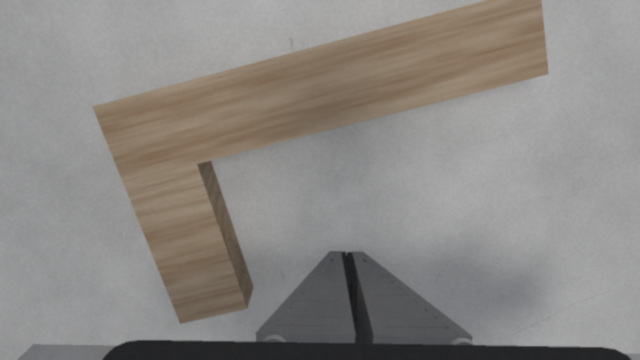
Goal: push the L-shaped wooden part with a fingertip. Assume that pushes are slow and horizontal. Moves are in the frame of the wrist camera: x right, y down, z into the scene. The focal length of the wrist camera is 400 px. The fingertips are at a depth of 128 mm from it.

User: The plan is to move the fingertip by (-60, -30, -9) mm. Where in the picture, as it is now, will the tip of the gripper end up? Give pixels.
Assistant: (146, 181)

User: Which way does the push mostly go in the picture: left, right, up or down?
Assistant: left

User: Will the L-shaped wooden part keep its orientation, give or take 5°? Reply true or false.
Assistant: false

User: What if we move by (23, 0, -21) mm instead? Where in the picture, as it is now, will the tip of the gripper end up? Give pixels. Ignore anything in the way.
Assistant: (437, 293)
